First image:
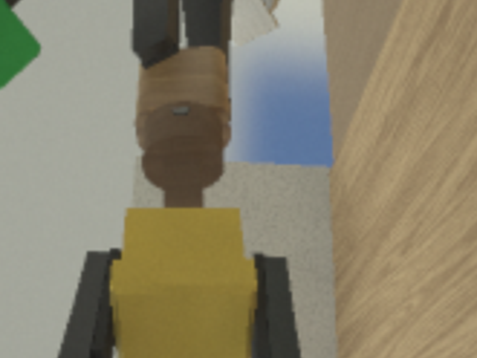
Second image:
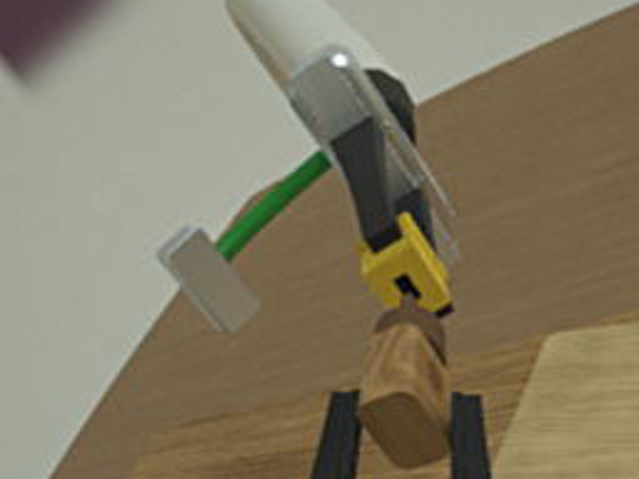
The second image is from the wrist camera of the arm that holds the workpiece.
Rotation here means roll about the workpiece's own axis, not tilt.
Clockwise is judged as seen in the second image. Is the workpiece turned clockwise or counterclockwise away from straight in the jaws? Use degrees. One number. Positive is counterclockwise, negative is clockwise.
27
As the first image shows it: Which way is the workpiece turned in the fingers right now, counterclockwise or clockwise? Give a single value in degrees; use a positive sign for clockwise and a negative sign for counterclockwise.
27
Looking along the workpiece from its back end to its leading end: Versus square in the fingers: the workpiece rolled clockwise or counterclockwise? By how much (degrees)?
counterclockwise, 27 degrees
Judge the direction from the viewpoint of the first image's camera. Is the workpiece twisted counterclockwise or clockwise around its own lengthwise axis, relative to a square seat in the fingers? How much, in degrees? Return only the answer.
clockwise, 27 degrees
